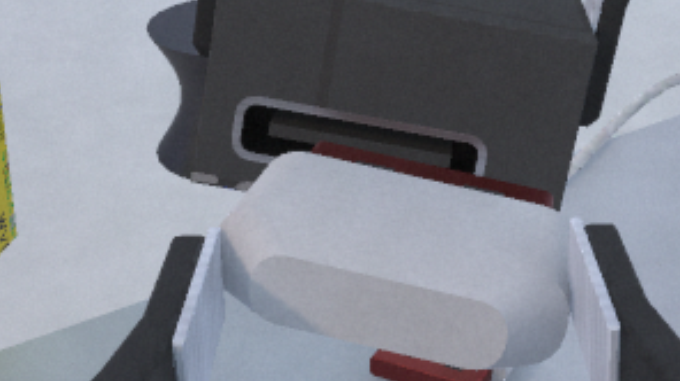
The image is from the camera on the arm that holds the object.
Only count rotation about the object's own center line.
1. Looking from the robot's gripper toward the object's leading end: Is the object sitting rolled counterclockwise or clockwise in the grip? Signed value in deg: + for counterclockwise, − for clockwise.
-11
